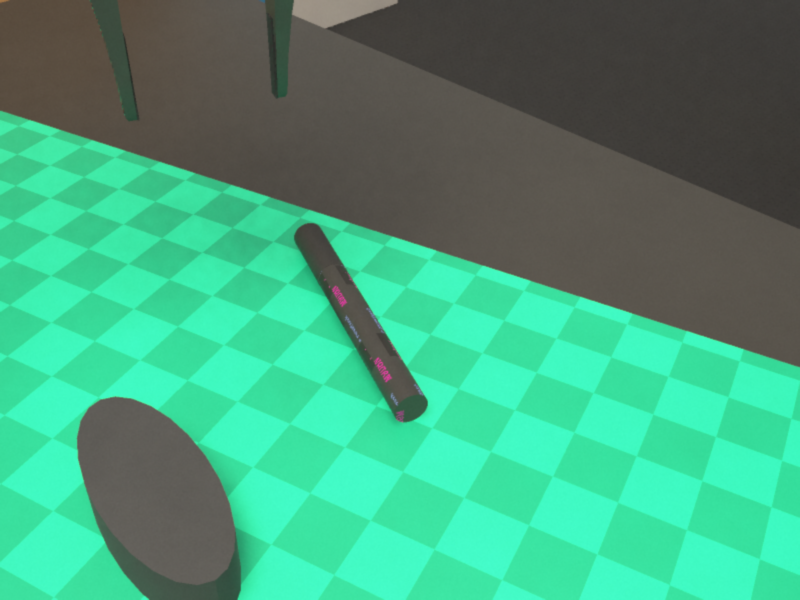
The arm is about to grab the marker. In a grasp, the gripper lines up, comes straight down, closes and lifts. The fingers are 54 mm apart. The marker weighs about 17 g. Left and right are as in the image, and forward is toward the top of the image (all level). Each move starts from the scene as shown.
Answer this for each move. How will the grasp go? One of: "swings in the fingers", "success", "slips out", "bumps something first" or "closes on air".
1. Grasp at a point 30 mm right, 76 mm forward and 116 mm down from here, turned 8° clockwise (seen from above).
success
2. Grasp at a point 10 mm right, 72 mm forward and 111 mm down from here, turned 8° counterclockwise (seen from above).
closes on air
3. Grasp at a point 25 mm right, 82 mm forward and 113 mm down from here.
closes on air
